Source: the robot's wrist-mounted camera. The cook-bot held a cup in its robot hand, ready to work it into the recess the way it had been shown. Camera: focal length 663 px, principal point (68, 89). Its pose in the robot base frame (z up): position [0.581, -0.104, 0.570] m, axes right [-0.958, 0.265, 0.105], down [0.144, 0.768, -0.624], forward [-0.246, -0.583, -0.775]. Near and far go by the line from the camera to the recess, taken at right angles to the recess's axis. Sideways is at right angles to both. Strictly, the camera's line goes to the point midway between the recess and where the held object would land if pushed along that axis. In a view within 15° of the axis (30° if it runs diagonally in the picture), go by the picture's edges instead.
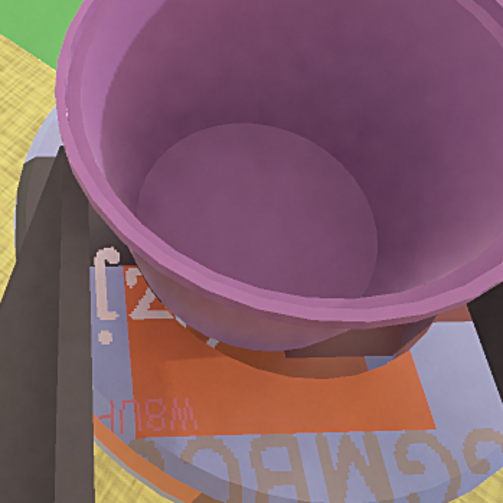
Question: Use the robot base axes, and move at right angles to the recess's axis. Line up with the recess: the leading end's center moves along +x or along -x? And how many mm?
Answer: -x, 5.9 mm
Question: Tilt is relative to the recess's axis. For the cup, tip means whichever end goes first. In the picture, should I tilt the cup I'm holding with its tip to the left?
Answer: Yes
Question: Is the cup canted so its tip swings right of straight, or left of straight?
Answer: Right
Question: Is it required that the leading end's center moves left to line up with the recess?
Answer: no
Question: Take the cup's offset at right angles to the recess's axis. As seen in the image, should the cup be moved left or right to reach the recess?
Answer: Right
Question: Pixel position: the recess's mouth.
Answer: (281, 211)
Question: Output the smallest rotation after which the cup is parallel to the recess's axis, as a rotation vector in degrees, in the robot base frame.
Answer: [1, -6, 0]
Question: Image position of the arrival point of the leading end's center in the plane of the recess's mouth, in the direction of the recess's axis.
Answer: (249, 230)
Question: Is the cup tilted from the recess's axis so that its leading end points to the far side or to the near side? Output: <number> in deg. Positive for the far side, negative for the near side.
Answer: +5
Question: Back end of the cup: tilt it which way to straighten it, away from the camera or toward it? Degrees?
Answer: Away from the camera, 5°
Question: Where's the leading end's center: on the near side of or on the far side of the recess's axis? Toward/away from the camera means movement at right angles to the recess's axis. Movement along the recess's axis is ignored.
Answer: near side
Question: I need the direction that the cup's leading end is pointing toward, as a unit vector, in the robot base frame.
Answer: [-0.20, 0.01, -0.98]
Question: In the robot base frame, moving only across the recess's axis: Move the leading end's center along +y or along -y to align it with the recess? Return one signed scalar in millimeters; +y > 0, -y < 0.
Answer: -1.6
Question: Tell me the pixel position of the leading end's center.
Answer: (252, 223)
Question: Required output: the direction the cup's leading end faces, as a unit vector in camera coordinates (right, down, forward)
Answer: [0.09, 0.59, 0.80]
